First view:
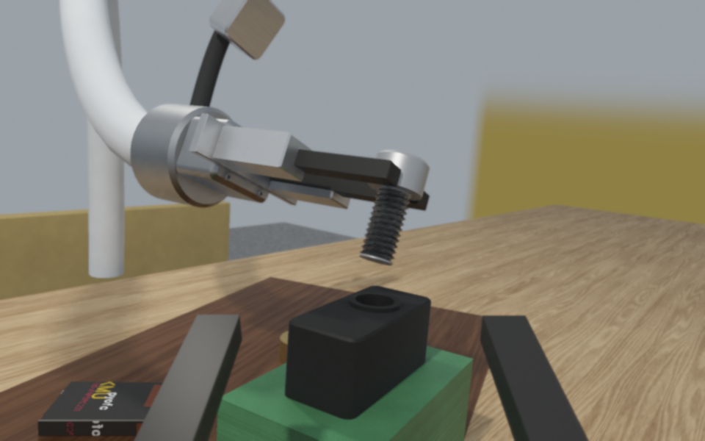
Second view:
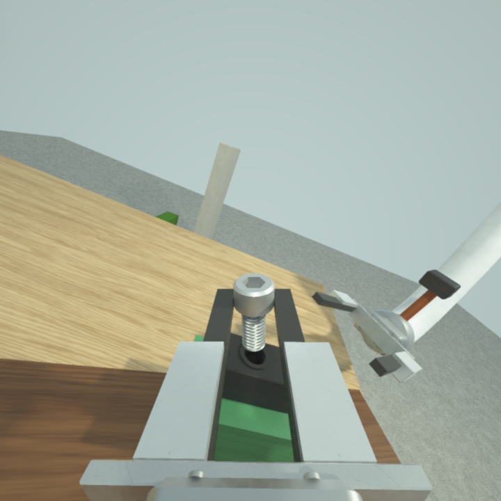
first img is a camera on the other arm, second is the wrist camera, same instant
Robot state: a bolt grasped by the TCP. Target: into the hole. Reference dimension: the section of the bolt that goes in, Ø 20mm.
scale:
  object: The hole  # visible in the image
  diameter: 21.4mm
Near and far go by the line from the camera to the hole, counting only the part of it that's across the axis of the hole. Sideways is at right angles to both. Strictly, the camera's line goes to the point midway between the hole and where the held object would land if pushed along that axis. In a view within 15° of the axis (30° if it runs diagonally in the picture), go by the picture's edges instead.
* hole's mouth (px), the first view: (375, 300)
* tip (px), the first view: (375, 261)
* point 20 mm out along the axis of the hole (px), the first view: (378, 263)
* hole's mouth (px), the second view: (255, 354)
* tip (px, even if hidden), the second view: (253, 342)
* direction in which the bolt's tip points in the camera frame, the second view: [0.01, 0.92, 0.39]
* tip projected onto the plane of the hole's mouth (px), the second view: (246, 357)
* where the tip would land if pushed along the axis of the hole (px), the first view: (372, 294)

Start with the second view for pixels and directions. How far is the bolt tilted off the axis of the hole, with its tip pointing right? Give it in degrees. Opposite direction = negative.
20

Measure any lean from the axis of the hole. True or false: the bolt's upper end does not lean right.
true

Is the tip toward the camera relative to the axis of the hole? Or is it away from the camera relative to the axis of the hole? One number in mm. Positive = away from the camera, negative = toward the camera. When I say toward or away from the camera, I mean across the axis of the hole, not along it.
-8.9

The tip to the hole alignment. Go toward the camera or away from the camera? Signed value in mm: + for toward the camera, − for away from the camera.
-8.9

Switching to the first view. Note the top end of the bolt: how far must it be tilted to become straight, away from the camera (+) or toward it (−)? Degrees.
-18°

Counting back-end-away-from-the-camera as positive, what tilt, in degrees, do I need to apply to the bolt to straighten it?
-18 degrees
